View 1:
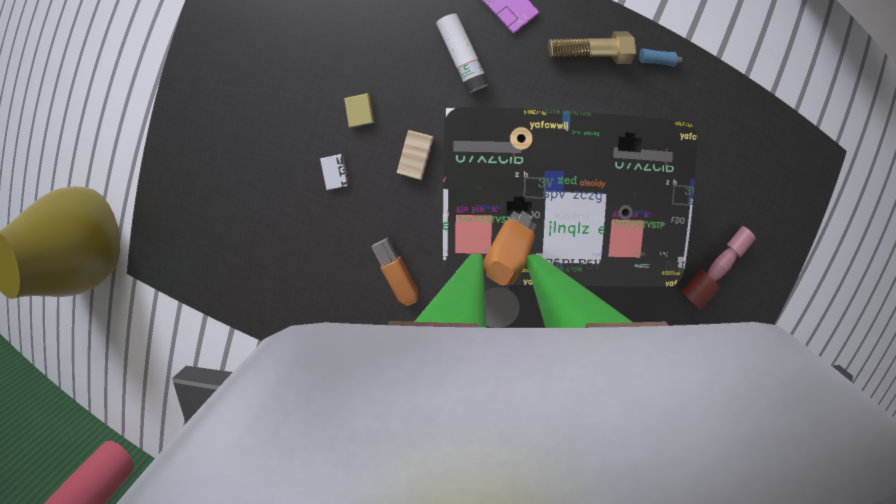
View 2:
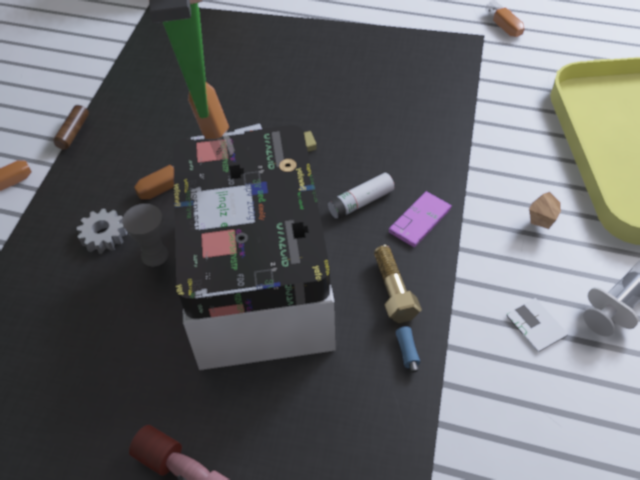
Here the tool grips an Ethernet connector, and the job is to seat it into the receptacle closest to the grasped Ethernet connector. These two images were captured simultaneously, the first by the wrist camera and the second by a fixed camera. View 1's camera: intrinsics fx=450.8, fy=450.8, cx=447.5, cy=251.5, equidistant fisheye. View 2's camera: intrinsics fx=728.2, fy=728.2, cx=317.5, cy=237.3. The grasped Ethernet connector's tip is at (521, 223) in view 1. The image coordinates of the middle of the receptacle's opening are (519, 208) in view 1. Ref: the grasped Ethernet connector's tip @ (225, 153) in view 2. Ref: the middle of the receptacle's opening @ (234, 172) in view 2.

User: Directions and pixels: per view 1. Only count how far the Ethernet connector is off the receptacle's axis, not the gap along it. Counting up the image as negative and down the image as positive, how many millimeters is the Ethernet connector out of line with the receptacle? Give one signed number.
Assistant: +3.8 mm
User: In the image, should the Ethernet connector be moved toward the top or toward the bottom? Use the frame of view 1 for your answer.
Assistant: Top
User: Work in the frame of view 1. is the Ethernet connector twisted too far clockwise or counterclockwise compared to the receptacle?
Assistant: clockwise
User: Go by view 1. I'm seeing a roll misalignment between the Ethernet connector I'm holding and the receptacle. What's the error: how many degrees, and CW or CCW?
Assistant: 27° CW
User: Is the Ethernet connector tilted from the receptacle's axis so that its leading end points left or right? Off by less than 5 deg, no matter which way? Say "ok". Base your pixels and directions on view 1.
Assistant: Right
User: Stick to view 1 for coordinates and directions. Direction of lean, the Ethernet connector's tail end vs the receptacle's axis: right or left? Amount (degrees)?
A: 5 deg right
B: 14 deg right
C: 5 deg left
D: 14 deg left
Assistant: D
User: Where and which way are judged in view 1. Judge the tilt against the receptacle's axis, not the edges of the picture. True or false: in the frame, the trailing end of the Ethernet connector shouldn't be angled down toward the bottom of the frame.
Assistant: True
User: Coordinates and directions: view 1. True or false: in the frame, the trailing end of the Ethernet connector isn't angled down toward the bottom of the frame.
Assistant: False
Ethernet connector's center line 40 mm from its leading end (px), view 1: (503, 264)
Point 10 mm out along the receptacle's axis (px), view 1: (521, 212)
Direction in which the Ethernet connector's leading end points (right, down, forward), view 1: [0.31, -0.43, 0.85]
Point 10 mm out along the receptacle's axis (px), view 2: (232, 160)
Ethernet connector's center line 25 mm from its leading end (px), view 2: (210, 118)
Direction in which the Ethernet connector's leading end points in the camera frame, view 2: [0.26, 0.75, 0.60]
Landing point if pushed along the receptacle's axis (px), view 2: (228, 172)
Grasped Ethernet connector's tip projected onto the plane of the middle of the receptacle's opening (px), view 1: (518, 216)
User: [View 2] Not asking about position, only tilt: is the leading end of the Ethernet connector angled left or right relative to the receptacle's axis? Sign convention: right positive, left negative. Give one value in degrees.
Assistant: 10
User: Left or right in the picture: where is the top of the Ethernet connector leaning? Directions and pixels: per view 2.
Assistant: Left
